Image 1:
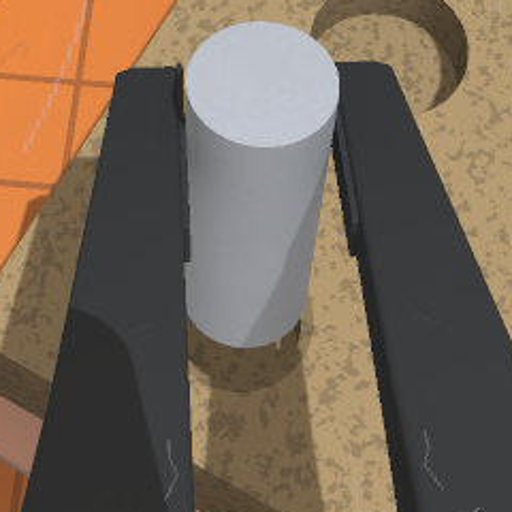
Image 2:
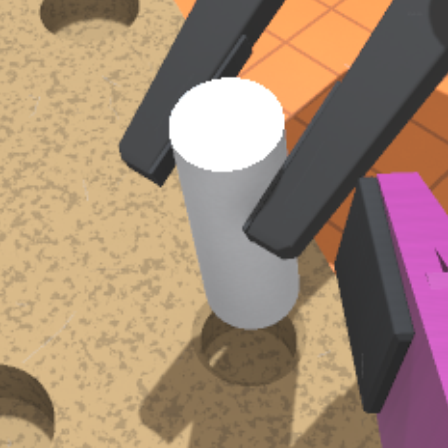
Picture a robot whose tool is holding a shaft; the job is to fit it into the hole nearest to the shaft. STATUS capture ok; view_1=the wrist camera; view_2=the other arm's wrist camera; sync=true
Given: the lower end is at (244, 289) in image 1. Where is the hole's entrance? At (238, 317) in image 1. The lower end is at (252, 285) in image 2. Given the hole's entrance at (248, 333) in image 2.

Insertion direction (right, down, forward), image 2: [0.02, 0.75, 0.67]
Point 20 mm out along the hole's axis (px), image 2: (250, 262)

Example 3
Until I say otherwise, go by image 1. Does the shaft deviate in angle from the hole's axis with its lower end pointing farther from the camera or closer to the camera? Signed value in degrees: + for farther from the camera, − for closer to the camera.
-8
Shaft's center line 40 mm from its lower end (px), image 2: (228, 137)
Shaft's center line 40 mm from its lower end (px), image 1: (261, 101)

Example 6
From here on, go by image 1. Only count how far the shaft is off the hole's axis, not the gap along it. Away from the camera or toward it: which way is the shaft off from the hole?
toward

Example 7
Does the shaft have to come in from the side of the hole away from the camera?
No
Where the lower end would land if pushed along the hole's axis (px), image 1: (240, 323)
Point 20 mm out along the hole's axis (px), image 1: (244, 262)
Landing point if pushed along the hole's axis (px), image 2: (250, 330)
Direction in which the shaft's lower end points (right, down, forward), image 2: [0.12, 0.67, 0.74]

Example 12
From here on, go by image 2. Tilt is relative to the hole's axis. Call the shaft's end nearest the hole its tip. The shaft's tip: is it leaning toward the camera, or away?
away
